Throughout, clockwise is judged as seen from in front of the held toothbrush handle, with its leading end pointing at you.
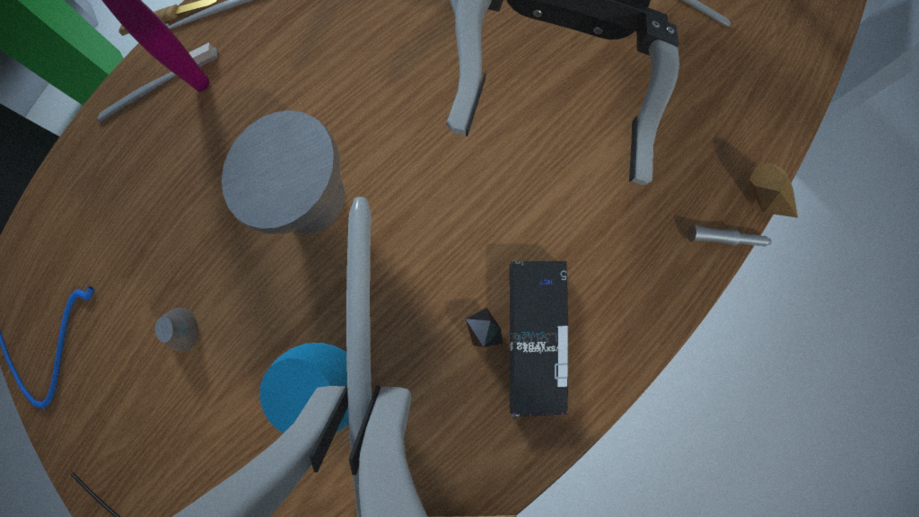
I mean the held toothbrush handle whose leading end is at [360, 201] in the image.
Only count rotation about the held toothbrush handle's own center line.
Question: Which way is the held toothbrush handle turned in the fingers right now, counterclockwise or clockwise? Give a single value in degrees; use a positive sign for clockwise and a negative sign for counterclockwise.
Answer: -17.2
